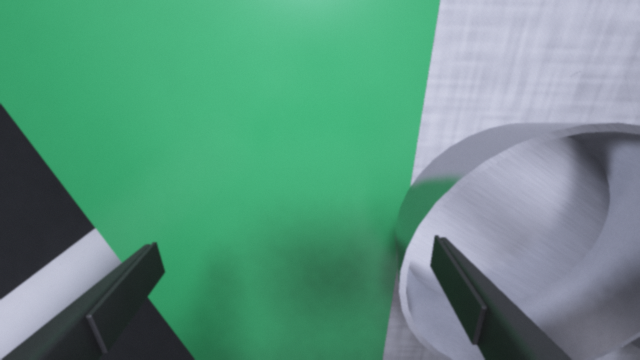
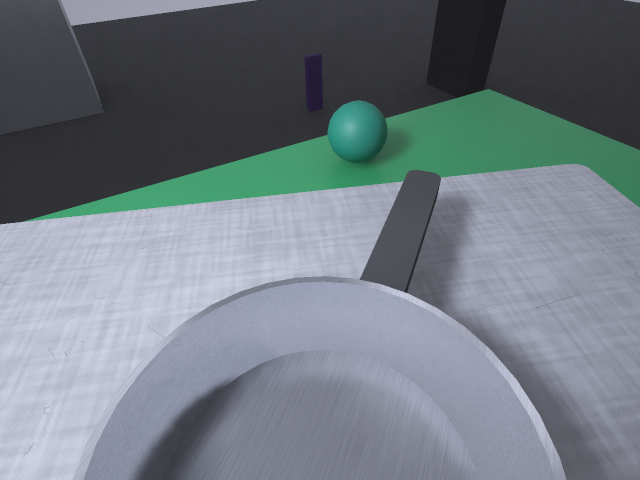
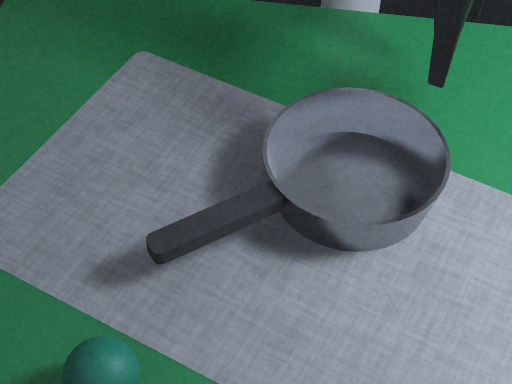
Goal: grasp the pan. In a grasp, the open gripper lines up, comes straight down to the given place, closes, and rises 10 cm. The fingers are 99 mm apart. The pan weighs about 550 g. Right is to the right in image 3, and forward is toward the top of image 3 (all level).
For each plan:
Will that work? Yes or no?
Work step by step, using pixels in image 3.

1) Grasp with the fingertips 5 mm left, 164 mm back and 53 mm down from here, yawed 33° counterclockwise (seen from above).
Open fingertips: [449, 188] and [485, 287]
Their height above the table: 22 mm
Way in: a finger hits the pan at [447, 169].
Answer: No
